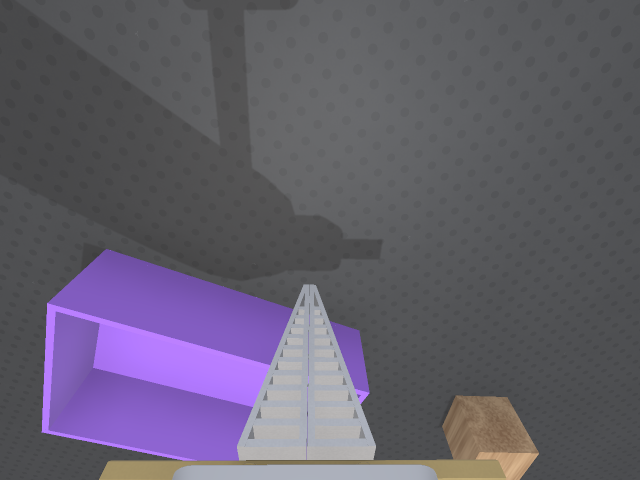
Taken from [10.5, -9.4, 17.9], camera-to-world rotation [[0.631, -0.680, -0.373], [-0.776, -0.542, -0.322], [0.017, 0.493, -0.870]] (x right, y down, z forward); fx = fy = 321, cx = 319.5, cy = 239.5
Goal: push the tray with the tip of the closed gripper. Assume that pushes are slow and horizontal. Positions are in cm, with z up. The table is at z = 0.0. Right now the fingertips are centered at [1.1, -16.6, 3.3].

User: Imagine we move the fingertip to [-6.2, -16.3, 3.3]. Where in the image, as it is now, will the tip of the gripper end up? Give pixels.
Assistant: [236, 359]

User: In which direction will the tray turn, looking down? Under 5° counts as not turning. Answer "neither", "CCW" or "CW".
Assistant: neither

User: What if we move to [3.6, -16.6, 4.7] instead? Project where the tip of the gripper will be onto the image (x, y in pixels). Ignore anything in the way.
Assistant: [339, 281]
